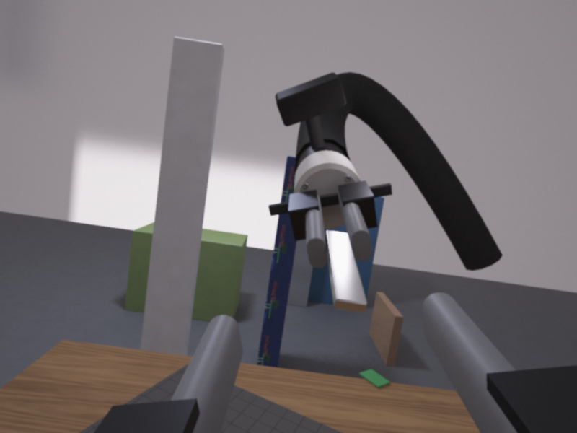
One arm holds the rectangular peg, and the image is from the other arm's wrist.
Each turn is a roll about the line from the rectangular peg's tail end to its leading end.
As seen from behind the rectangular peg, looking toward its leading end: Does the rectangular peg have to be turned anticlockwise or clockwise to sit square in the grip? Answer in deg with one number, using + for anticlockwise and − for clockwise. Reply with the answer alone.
-20
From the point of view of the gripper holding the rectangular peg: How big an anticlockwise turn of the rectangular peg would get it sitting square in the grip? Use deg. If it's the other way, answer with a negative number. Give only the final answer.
-20
